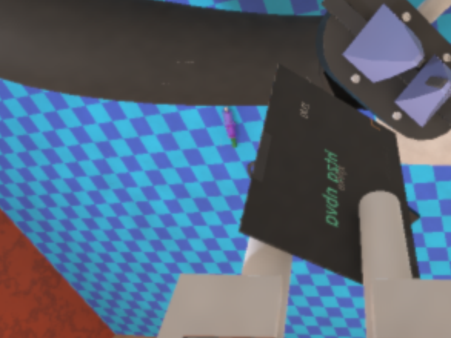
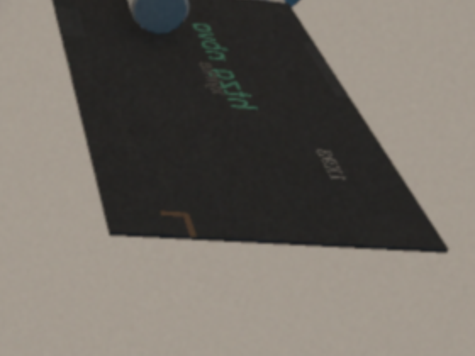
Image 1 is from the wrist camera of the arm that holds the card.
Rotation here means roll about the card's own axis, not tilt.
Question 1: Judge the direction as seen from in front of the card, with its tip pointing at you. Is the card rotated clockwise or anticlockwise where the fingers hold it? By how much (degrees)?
31.5° anticlockwise
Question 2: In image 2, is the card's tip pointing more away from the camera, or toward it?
Toward
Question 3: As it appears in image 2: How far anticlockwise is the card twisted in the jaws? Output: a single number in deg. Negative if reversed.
31.5
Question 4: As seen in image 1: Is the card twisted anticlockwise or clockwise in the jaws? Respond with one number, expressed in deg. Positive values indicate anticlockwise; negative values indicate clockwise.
-31.5
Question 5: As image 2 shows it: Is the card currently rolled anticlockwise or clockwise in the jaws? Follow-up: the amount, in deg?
31.5° anticlockwise
